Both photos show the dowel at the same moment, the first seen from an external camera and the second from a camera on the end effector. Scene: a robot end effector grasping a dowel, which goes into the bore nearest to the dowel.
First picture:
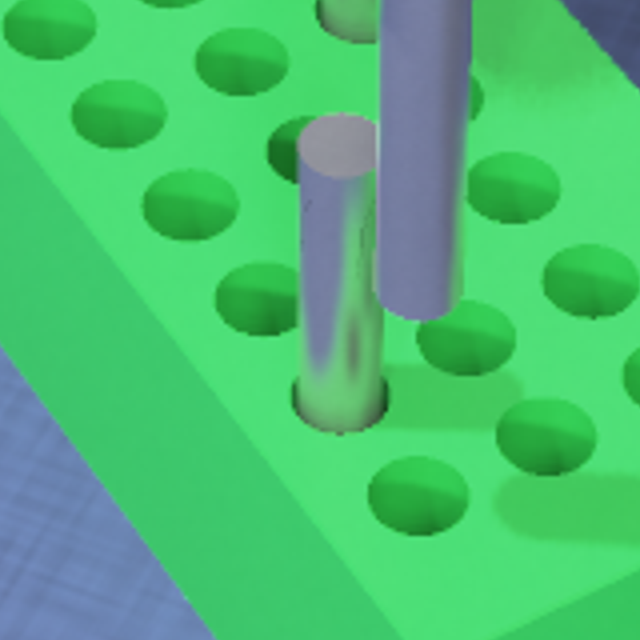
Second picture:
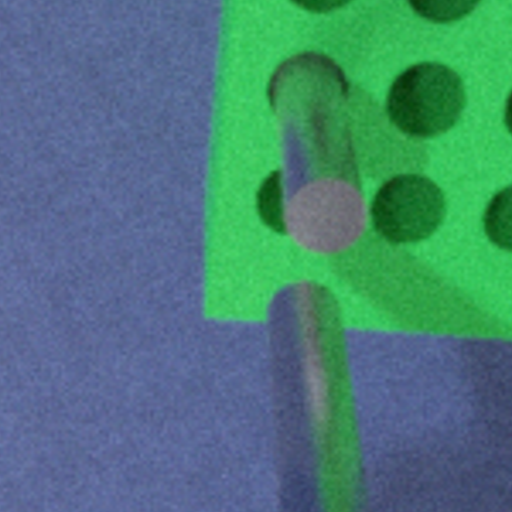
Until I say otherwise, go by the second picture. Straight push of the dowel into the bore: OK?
Yes. It's lined up and straight, so guide it straight in.

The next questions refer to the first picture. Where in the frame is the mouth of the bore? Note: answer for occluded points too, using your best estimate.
(418, 496)

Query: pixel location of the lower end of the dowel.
(419, 287)

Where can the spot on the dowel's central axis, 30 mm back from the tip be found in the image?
(424, 67)

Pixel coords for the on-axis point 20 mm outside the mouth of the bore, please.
(421, 361)

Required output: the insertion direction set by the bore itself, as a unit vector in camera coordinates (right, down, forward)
[0.00, 0.75, 0.67]

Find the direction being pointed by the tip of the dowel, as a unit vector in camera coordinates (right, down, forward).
[0.00, 0.75, 0.67]

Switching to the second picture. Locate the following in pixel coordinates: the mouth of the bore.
(294, 200)

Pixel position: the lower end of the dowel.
(303, 314)

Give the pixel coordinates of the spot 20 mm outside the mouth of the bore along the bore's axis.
(302, 271)

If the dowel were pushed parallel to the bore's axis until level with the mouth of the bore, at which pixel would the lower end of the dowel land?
(291, 199)

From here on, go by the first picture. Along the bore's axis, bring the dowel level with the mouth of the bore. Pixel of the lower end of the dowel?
(414, 496)
